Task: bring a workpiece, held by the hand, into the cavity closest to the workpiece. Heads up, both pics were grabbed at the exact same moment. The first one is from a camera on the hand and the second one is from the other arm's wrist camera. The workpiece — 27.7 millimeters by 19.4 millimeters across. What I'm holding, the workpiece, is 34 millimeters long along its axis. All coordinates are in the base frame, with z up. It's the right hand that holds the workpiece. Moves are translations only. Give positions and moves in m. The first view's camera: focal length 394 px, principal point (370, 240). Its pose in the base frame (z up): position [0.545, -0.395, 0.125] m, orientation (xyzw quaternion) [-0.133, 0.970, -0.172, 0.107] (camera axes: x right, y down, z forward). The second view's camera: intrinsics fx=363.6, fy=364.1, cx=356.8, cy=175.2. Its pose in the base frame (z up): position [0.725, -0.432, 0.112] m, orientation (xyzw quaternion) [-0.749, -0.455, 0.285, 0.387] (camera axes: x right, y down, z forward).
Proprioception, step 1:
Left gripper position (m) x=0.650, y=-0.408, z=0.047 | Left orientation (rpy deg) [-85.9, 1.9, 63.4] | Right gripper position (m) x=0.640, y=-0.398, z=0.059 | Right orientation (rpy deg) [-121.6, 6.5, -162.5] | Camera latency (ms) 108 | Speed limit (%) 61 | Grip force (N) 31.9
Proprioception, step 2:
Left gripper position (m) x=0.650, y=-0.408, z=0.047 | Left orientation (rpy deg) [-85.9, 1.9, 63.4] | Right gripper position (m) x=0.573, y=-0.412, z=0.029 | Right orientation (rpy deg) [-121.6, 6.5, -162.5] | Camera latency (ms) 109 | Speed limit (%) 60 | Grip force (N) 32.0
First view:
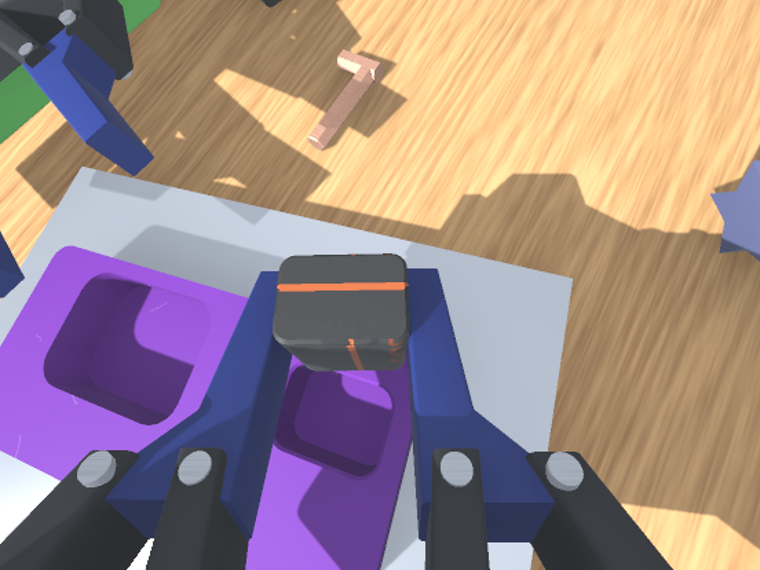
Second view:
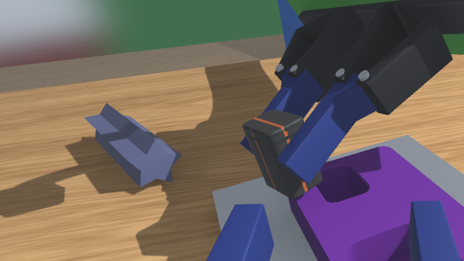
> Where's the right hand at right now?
x=0.573, y=-0.412, z=0.029

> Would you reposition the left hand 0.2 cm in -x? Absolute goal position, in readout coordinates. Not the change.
x=0.648, y=-0.408, z=0.047

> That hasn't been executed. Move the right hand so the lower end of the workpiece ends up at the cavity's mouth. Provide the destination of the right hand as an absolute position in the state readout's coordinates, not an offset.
x=0.574, y=-0.389, z=0.022

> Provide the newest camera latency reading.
109 ms
